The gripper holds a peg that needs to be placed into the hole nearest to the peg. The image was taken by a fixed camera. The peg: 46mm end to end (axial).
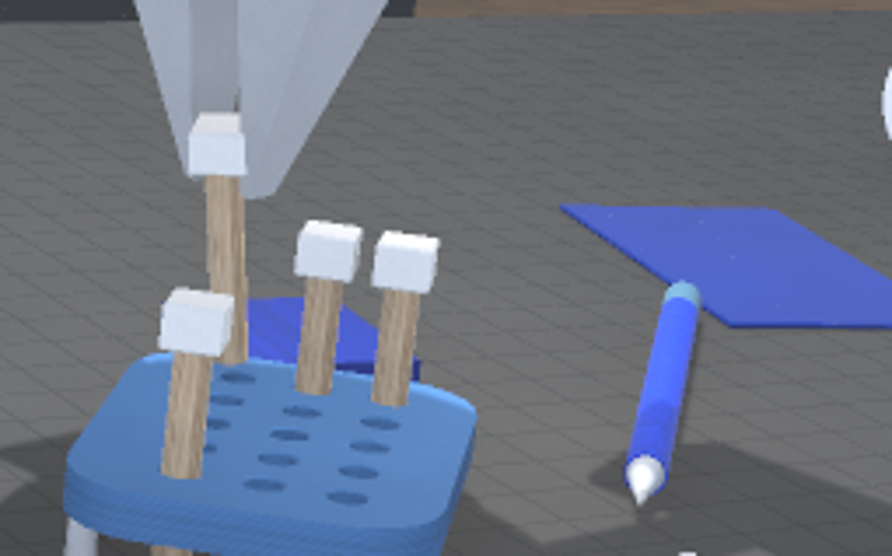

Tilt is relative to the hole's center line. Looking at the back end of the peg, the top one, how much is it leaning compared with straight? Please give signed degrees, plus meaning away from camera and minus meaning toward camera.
-9°
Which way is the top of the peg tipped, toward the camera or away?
toward
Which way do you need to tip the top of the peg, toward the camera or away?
away
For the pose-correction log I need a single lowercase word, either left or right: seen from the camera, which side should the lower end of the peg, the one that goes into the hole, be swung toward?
left
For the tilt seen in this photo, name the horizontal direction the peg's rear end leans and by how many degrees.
Left, 8°
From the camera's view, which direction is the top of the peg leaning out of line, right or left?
Left
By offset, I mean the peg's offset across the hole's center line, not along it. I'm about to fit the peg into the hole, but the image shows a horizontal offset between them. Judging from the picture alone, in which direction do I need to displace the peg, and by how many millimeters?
Right, 2 mm.
